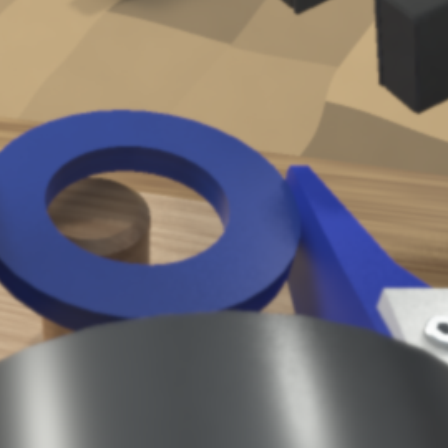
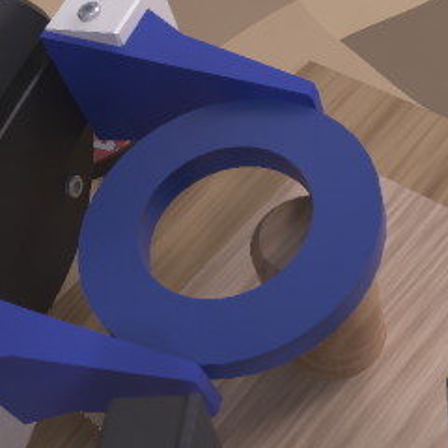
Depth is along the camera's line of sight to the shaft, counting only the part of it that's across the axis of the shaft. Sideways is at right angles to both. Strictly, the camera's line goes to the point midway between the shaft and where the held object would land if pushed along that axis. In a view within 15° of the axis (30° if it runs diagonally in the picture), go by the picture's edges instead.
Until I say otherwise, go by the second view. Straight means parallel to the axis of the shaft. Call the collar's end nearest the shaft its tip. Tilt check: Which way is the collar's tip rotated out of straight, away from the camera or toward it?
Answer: The tip is rotated 4° away from the camera.
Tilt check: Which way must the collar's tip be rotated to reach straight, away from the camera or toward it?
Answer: The tip must be rotated 4° toward the camera.
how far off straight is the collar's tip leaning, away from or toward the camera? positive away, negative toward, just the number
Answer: +4°
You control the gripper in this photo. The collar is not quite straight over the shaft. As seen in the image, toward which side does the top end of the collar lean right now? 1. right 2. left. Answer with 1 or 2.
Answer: 2
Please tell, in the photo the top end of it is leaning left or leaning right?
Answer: left
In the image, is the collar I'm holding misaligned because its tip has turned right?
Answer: Yes
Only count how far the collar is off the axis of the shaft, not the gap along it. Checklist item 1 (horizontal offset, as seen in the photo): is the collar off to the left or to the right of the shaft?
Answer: Left
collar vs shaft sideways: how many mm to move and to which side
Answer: 11.9 mm, right
